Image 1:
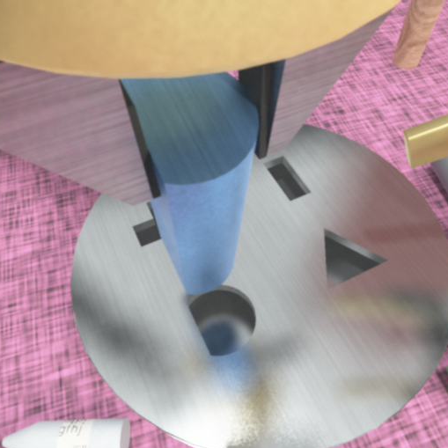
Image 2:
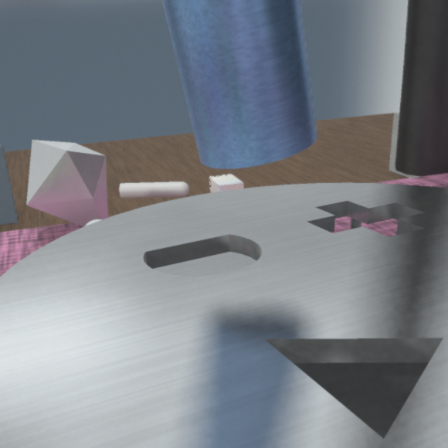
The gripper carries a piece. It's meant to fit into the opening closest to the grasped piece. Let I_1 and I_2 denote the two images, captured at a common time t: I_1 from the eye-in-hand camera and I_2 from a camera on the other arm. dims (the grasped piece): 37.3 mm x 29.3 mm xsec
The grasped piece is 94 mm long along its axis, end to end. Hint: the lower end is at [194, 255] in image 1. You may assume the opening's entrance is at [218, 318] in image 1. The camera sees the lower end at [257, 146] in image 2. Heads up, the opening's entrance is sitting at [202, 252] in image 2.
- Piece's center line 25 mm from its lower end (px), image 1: [192, 233]
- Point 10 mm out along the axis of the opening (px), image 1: [217, 311]
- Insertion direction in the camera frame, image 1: [-0.01, 0.51, 0.86]
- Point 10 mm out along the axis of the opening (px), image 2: [200, 223]
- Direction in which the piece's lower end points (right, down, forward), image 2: [0.22, 0.84, 0.50]
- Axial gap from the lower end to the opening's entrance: 31 mm
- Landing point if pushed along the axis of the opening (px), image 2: [259, 240]
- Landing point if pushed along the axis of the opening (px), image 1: [201, 285]

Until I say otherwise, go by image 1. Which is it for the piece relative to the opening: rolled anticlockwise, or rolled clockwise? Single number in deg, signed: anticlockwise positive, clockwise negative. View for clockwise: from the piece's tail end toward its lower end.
0

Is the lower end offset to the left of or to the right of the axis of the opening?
Left

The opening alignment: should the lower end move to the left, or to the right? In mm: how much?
Right, 5 mm

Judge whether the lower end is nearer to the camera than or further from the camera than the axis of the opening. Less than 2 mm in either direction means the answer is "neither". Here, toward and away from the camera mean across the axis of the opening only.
Further

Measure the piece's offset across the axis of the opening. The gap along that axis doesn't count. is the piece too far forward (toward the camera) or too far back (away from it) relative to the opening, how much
too far back, 21 mm

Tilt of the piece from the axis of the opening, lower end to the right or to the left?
Left

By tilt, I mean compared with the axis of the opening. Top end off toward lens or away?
toward

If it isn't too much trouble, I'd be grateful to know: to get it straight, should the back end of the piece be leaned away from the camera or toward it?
Away

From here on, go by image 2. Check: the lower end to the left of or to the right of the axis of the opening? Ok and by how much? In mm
Right, 19 mm
